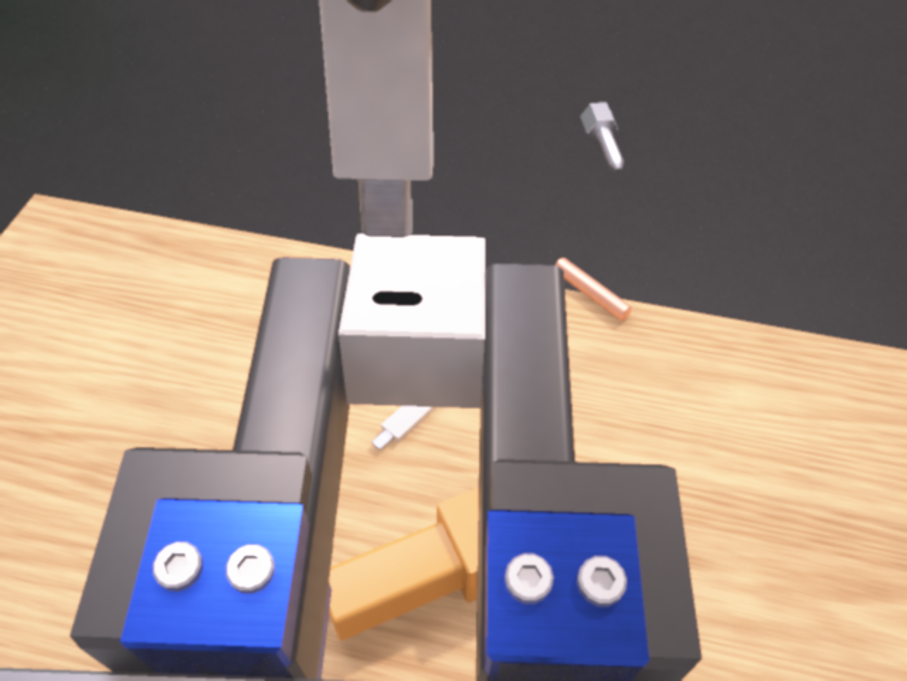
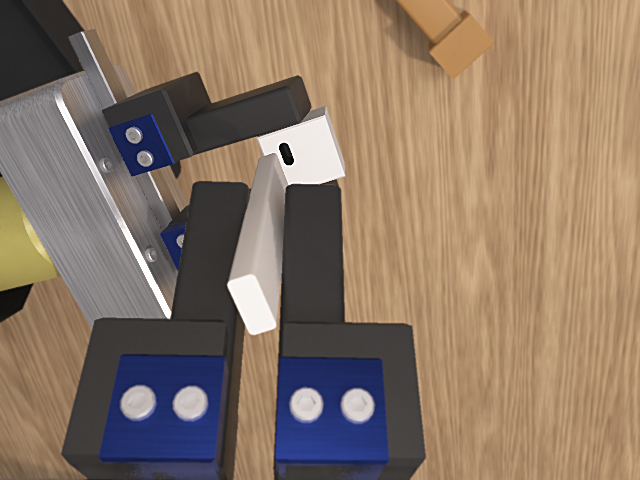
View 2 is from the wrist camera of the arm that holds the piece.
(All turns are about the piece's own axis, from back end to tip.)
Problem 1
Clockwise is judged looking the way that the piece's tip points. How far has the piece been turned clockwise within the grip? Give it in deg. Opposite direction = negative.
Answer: -21

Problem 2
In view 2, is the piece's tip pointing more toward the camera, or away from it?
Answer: away
